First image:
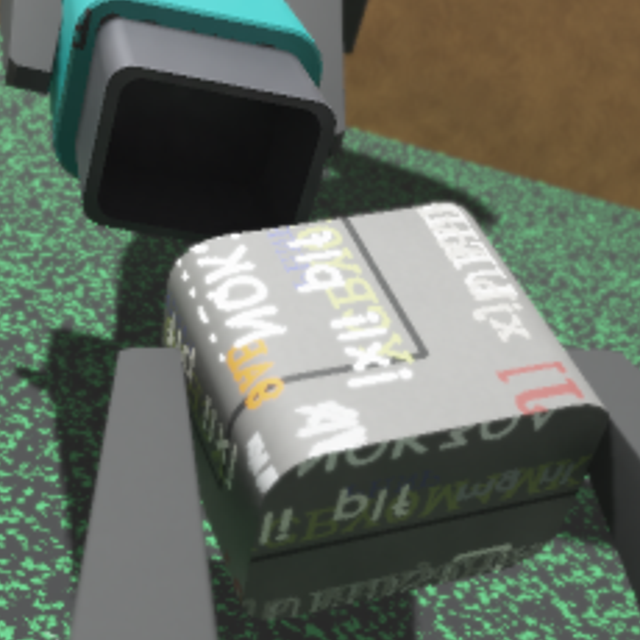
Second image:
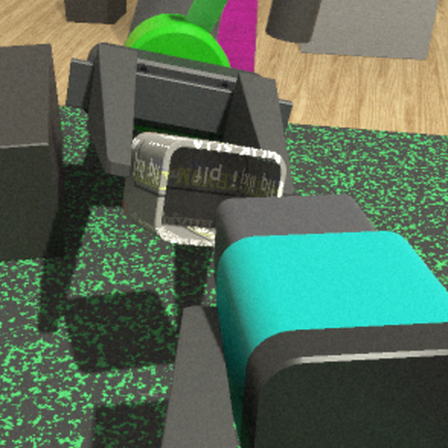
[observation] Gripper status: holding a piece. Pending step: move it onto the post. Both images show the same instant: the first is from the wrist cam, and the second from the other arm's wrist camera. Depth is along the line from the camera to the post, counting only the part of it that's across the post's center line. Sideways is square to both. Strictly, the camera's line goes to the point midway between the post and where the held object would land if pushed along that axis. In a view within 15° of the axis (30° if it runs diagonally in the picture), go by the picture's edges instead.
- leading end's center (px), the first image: (312, 310)
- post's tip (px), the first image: (208, 165)
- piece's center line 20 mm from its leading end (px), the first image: (380, 438)
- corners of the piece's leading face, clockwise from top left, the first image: (170, 241), (484, 195), (428, 366), (153, 415)
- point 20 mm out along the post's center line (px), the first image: (229, 223)
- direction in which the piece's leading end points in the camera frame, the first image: [-0.28, -0.72, 0.64]
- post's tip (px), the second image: (283, 242)
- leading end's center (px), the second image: (222, 197)
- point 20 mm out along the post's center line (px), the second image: (265, 205)
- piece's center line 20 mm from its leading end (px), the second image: (194, 188)
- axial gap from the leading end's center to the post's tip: 33.7 mm
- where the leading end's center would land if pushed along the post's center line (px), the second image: (244, 257)
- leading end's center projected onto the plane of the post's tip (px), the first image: (263, 199)
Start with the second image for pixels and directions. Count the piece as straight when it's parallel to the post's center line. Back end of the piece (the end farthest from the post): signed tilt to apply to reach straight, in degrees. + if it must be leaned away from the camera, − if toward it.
-7°
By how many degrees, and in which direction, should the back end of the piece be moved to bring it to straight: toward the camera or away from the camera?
7°, toward the camera
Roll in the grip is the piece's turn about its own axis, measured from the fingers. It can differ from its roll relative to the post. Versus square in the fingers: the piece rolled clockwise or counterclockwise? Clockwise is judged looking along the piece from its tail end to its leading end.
clockwise
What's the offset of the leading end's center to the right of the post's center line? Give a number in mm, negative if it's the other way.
-9.5
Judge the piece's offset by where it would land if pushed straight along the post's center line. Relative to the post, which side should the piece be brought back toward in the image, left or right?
Right
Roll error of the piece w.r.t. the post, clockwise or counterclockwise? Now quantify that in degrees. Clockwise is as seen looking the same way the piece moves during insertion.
12° counterclockwise
